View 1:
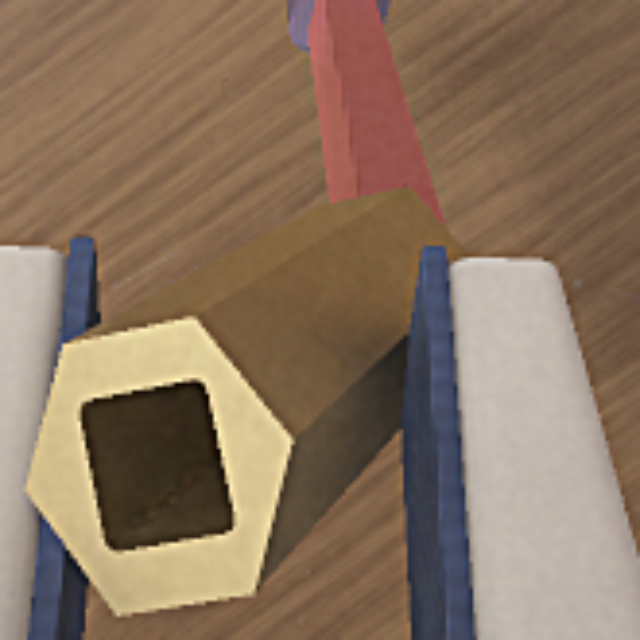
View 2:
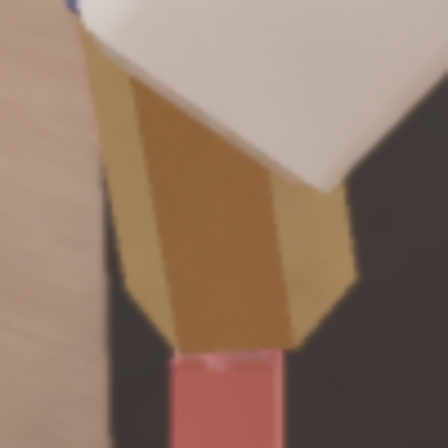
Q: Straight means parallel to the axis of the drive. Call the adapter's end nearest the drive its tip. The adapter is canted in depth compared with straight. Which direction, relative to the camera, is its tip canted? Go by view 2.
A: Away from the camera
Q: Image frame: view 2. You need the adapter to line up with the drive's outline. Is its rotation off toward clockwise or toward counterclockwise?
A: It's off toward counterclockwise.
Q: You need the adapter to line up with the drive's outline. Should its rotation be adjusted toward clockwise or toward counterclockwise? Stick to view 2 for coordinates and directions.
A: It should be adjusted toward clockwise.
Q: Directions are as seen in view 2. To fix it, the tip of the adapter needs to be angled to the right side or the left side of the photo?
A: It needs to be angled to the left side.
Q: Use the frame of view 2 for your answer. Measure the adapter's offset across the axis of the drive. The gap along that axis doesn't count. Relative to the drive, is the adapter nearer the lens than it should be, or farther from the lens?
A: Nearer
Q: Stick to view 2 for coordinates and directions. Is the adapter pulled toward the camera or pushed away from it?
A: pulled
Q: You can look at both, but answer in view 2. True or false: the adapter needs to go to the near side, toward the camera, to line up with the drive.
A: False
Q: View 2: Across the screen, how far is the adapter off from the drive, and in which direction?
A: 1.0 mm to the right
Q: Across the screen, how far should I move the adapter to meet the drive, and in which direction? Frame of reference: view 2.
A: 1.0 mm to the left
